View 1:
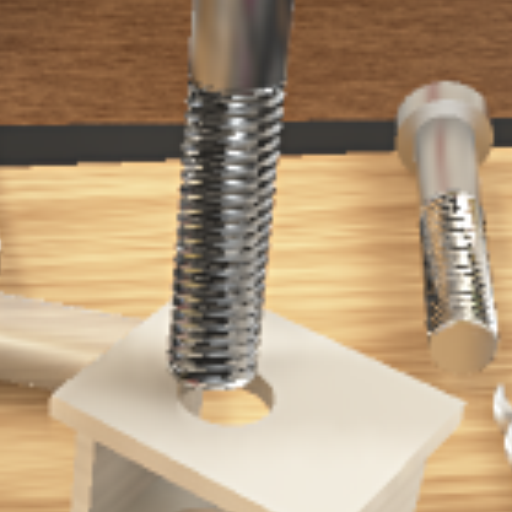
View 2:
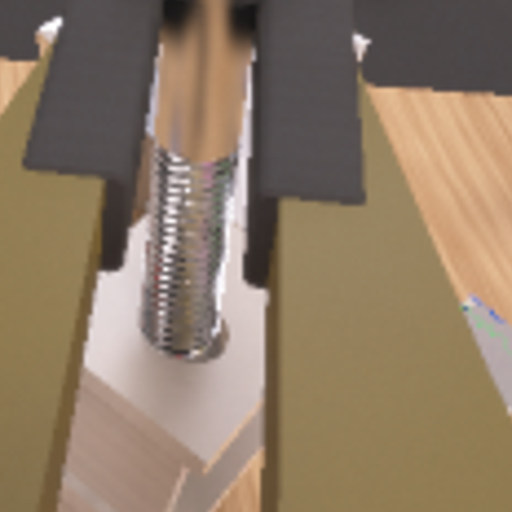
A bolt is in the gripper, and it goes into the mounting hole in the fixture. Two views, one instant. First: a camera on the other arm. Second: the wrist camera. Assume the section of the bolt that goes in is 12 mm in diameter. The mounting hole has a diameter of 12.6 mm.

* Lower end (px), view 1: (211, 370)
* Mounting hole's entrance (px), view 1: (225, 394)
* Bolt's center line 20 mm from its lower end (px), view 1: (223, 229)
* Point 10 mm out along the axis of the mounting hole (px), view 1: (234, 332)
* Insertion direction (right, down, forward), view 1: [-0.02, 0.78, 0.63]
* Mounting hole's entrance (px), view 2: (189, 329)
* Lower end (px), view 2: (177, 328)
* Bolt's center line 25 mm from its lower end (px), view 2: (189, 211)
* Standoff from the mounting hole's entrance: 1.9 mm
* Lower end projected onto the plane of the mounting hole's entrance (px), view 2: (174, 337)
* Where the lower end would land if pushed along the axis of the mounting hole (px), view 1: (209, 381)
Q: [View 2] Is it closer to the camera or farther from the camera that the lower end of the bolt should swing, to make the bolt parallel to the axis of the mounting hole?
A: Closer
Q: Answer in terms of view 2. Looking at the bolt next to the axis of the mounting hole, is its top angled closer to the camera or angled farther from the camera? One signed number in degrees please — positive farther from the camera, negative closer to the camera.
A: -4
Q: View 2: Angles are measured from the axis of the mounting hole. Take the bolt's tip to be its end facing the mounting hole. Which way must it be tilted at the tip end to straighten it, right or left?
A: left
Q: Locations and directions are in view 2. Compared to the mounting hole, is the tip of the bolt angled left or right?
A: Right.
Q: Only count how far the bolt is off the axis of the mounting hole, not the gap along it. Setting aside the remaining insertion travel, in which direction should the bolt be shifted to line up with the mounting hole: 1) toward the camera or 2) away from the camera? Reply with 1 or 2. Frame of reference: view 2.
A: 2
